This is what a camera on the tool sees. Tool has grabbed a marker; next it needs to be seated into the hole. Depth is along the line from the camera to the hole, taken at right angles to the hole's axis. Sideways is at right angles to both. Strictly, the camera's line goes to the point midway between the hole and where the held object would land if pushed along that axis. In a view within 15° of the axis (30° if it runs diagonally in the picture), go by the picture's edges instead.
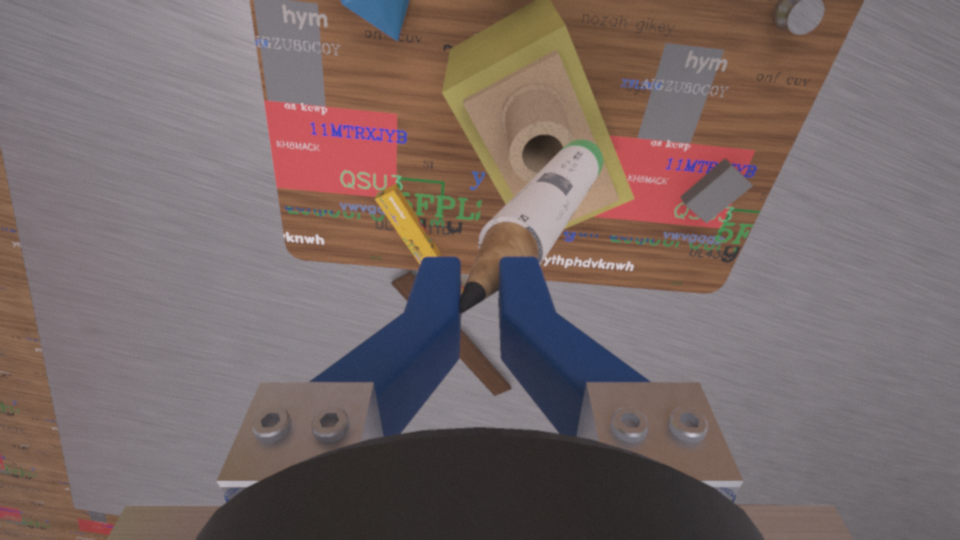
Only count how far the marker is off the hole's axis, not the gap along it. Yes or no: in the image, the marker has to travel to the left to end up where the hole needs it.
Yes
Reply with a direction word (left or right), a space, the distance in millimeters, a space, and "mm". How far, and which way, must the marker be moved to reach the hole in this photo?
left 14.0 mm
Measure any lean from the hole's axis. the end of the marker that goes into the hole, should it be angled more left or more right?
left
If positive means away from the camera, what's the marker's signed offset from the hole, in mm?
-0.8 mm
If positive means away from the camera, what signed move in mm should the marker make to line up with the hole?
+0.8 mm
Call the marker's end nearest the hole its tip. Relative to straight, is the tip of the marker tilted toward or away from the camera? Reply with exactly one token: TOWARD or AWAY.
AWAY
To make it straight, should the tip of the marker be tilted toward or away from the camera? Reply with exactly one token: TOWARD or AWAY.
TOWARD
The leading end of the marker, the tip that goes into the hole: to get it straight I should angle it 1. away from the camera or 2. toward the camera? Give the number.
2
